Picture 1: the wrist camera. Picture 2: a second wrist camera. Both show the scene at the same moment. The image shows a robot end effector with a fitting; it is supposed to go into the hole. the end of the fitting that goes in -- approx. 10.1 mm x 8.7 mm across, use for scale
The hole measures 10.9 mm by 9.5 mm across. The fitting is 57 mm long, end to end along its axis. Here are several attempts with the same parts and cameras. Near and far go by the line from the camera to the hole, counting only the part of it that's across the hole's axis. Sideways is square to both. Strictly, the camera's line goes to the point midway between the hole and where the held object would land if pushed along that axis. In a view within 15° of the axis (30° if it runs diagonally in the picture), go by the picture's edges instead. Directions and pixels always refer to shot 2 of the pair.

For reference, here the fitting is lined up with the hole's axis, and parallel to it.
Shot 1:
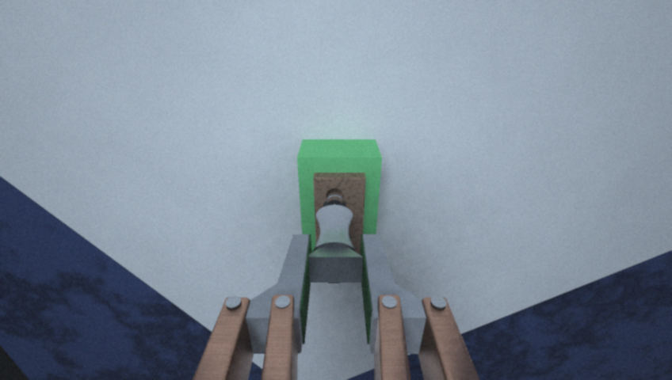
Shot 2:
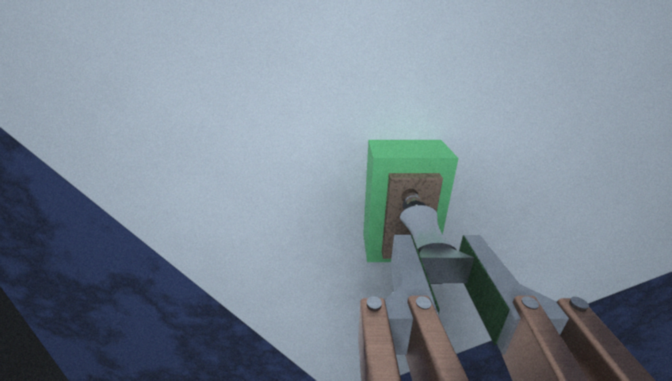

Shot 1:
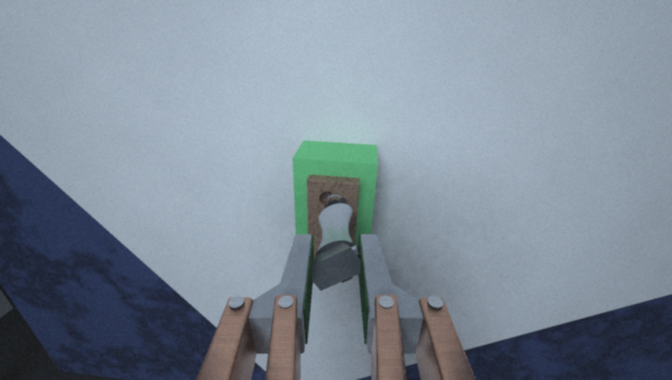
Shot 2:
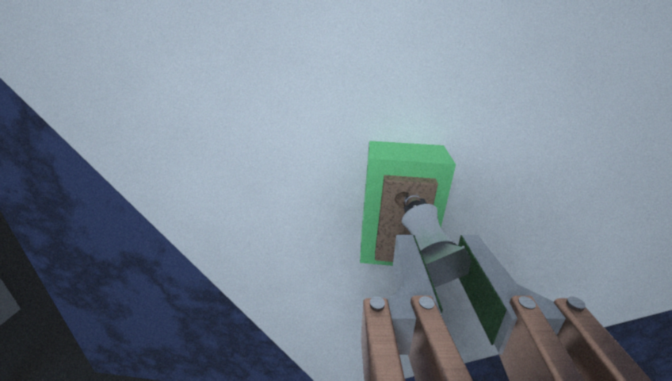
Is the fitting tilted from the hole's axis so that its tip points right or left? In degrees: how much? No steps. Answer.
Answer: left, 5 degrees
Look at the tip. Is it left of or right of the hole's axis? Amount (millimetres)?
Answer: right, 5 mm
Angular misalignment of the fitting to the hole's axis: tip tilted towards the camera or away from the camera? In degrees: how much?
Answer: towards, 2 degrees
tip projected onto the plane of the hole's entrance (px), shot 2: (411, 198)
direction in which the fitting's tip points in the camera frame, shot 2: [0.00, -0.48, 0.88]

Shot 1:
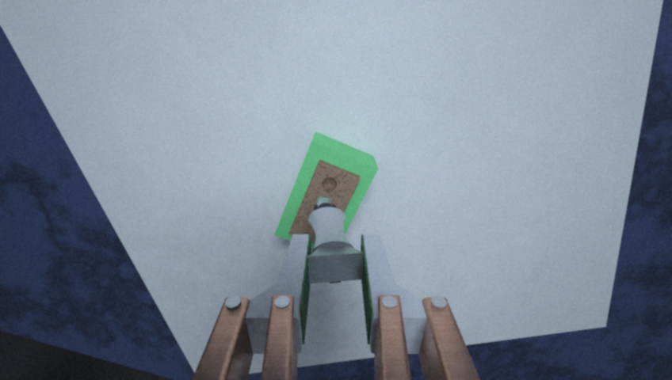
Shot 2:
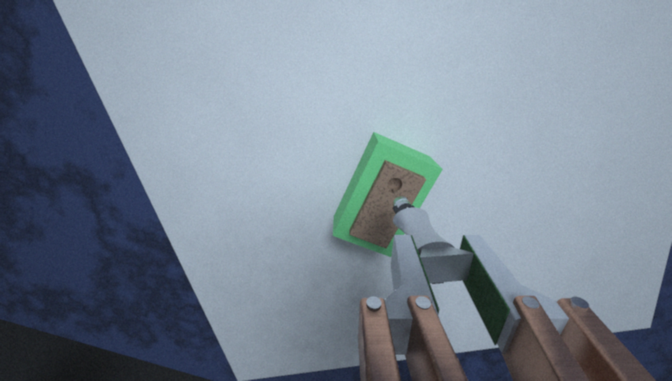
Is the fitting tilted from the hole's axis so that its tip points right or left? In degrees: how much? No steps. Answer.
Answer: left, 6 degrees
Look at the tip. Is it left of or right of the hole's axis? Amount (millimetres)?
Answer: left, 1 mm
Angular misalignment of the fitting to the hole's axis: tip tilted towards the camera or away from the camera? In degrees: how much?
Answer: towards, 6 degrees
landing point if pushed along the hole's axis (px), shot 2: (392, 183)
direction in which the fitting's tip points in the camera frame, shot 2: [-0.12, -0.43, 0.90]

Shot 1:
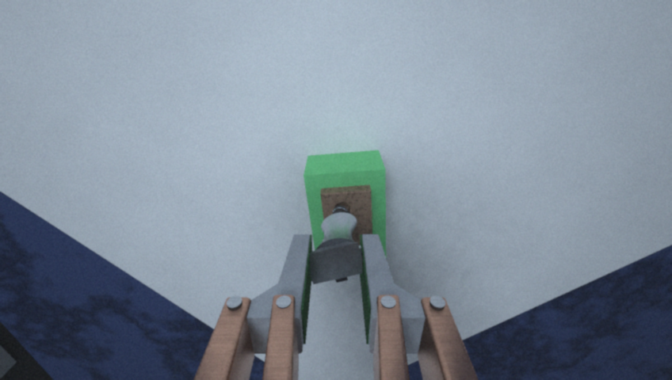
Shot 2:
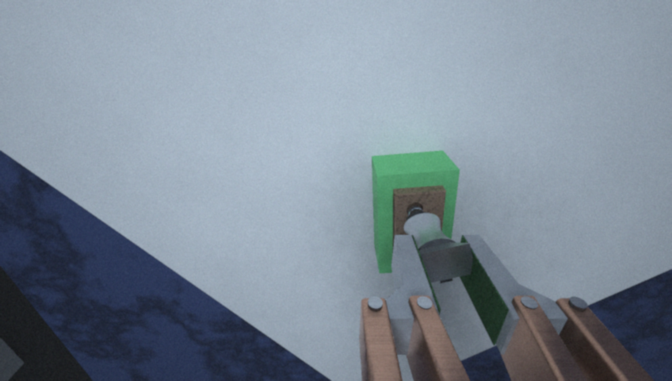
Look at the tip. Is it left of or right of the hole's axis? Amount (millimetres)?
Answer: left, 1 mm
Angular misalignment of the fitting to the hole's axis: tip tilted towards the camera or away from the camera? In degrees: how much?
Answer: away, 12 degrees
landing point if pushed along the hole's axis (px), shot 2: (413, 208)
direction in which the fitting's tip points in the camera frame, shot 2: [0.05, -0.29, 0.96]

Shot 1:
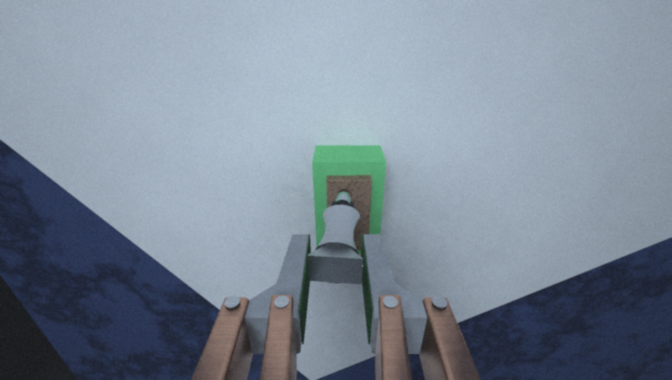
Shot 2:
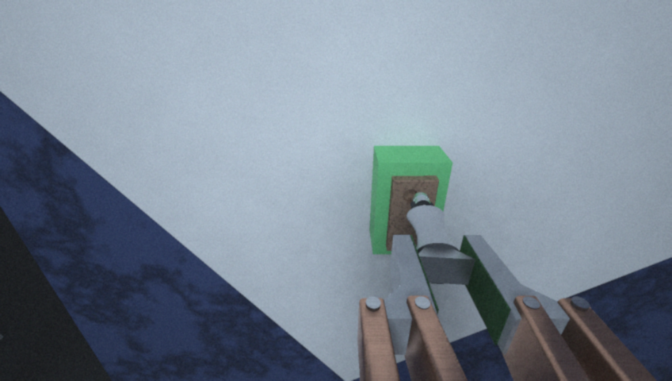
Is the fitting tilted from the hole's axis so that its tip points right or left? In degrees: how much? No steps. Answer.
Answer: right, 4 degrees
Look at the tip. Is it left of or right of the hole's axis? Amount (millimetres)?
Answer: right, 5 mm
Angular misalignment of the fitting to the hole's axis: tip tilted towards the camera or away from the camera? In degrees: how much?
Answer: away, 2 degrees
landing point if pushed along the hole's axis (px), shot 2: (410, 178)
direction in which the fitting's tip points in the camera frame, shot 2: [0.09, -0.48, 0.87]

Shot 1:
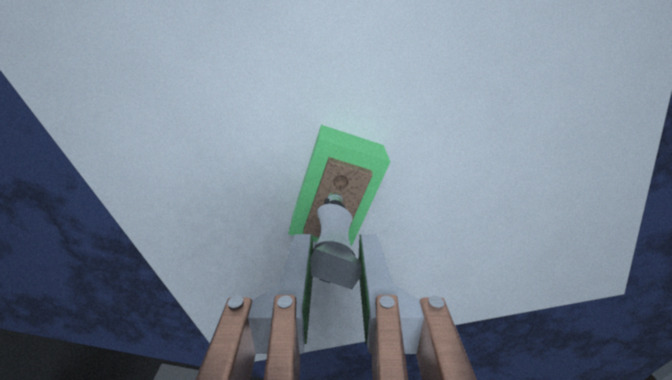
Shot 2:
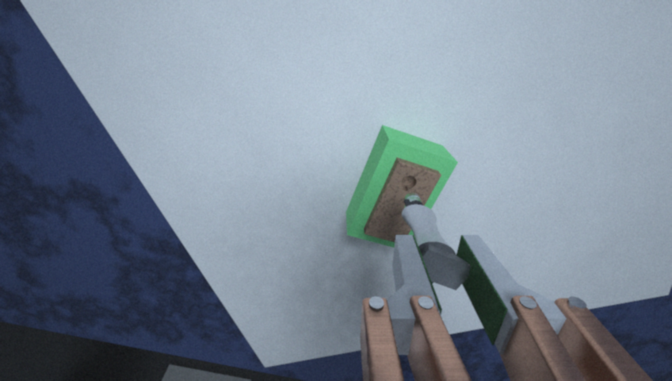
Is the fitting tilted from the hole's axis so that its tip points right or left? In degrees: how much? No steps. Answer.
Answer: 0 degrees
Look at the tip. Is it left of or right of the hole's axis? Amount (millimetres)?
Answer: left, 3 mm
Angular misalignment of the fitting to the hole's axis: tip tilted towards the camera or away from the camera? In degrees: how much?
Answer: 0 degrees
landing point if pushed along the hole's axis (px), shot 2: (403, 180)
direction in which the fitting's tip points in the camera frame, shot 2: [0.00, -0.48, 0.88]
